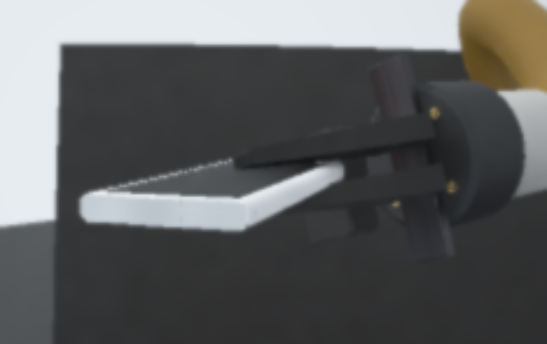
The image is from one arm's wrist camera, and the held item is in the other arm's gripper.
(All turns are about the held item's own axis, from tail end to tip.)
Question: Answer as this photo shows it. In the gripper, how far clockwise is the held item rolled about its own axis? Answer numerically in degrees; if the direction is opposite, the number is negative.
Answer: 15.0
